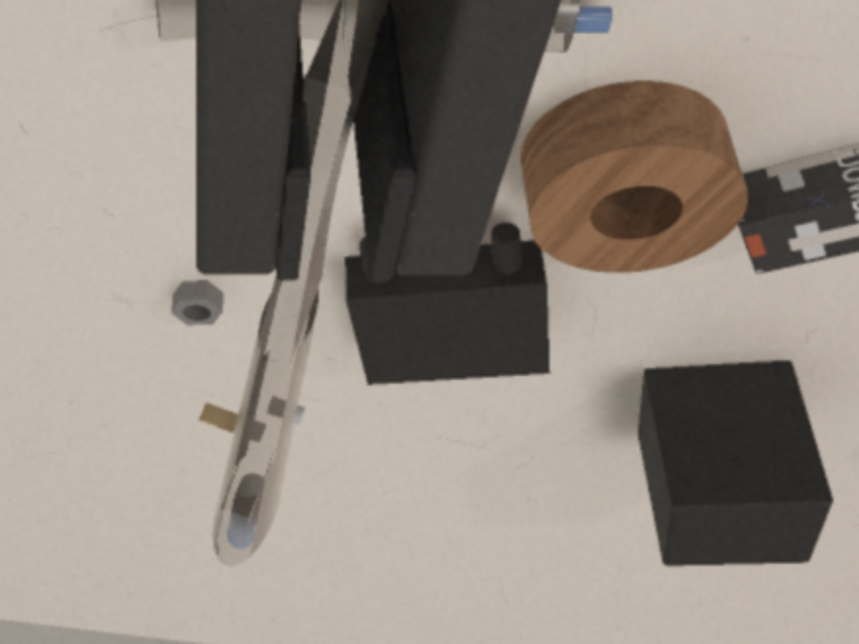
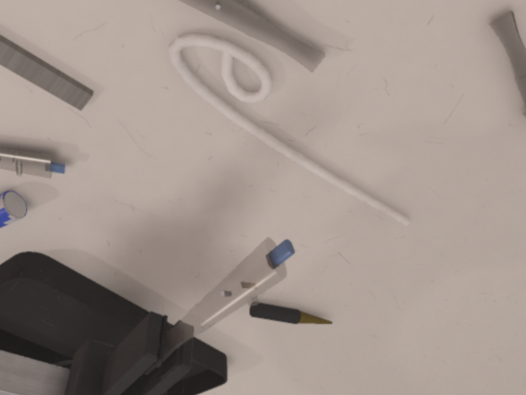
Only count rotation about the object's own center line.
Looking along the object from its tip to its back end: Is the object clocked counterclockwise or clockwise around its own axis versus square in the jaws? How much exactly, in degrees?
Counterclockwise, 21°
